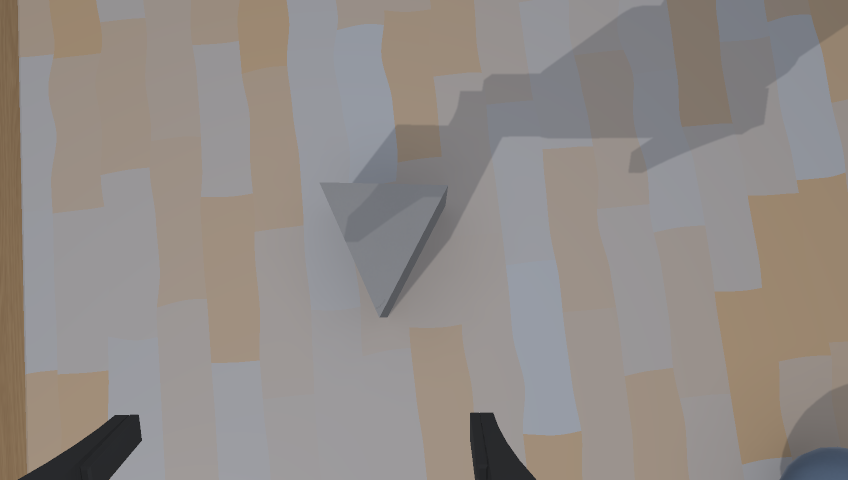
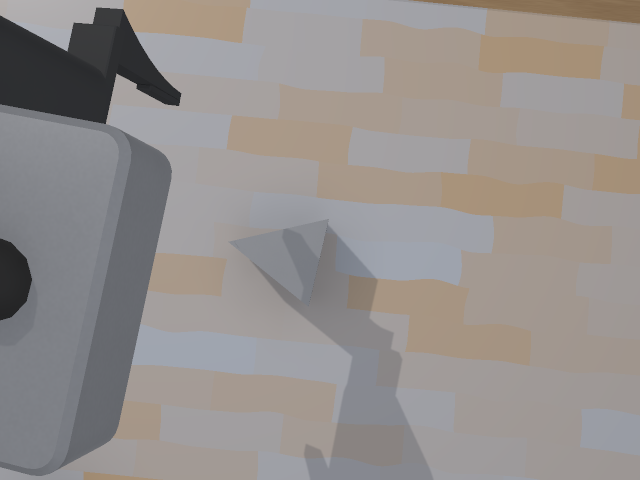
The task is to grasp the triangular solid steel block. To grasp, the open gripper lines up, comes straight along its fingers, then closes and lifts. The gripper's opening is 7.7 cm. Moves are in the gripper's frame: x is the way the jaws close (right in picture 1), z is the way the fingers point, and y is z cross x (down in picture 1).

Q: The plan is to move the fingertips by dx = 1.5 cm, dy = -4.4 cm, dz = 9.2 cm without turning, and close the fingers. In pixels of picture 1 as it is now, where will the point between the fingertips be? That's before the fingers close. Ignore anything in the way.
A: (389, 184)

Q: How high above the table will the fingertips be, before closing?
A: 3.6 cm

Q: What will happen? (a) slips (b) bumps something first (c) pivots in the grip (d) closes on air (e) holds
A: e
